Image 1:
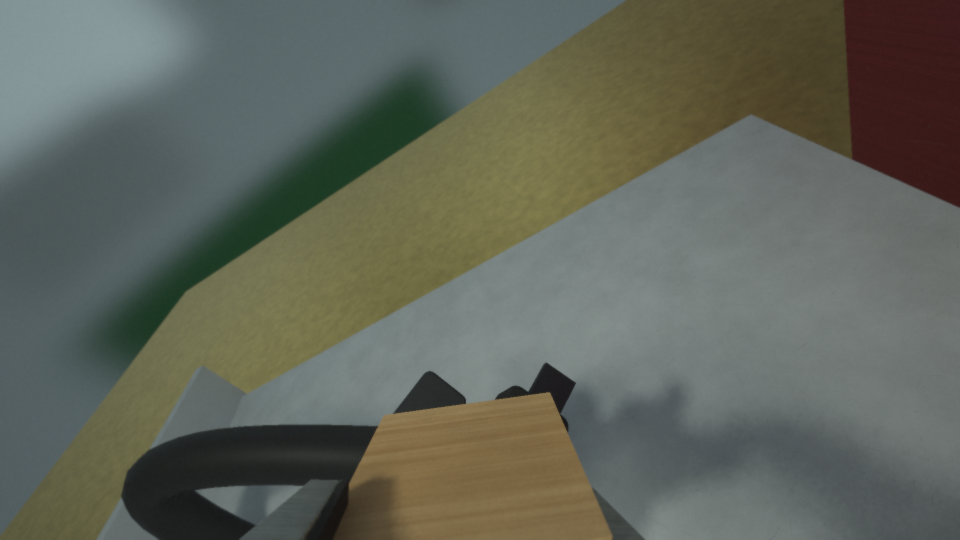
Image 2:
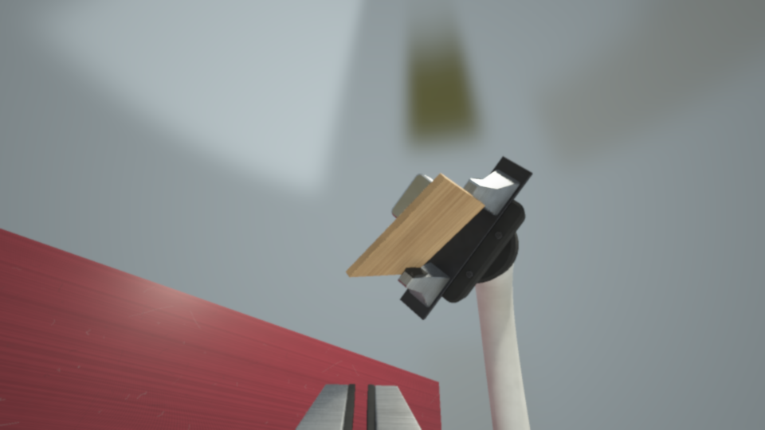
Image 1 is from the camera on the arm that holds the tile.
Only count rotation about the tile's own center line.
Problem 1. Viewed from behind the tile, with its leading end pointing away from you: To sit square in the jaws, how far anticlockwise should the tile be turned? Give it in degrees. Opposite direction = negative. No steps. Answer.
-11
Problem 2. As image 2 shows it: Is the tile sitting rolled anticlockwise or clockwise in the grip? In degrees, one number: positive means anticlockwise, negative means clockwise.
-11
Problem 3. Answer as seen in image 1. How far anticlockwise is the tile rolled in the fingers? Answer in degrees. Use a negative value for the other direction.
11
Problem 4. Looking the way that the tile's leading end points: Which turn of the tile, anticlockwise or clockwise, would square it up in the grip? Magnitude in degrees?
11° clockwise
